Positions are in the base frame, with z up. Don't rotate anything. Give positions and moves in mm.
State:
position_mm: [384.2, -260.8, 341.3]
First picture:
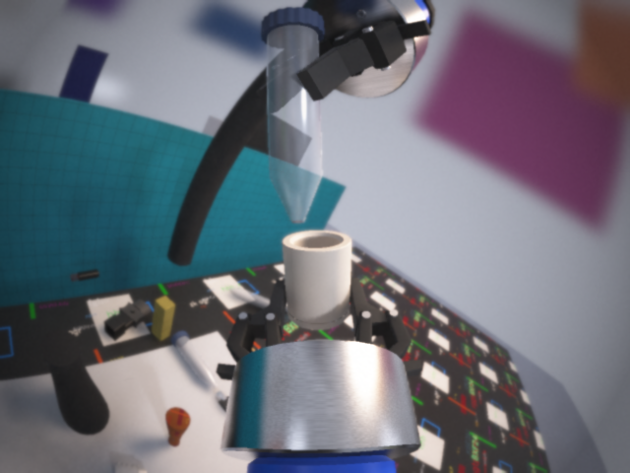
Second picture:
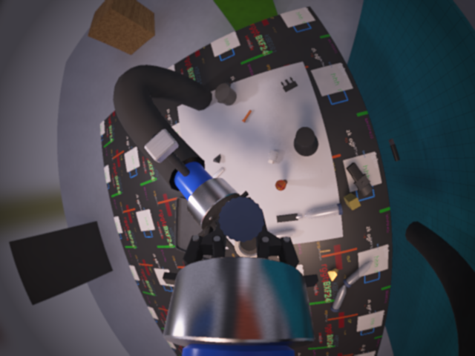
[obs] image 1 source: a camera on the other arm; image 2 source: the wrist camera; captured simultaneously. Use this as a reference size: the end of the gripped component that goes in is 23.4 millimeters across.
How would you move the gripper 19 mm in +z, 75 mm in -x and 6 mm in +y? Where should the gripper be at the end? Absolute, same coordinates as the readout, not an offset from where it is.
[309.2, -254.8, 360.3]
